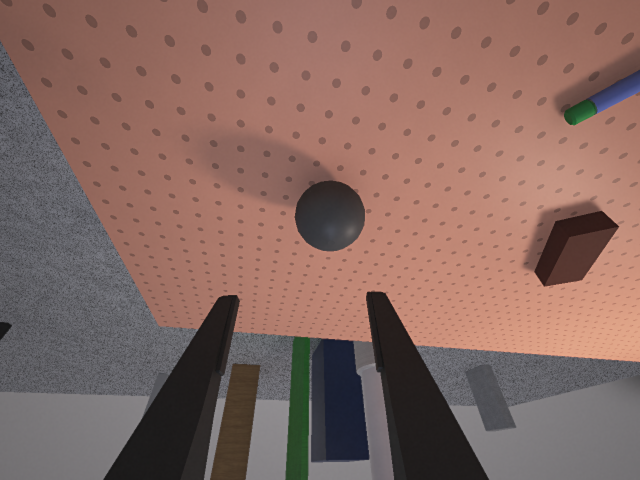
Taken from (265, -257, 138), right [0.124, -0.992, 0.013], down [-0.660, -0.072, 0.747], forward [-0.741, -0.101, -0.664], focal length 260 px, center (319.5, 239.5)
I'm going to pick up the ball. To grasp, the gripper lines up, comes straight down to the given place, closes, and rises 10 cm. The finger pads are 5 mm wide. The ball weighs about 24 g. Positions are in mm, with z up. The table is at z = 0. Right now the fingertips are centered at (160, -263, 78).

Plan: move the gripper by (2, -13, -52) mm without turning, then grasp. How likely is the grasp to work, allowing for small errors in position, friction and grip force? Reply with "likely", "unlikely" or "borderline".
borderline
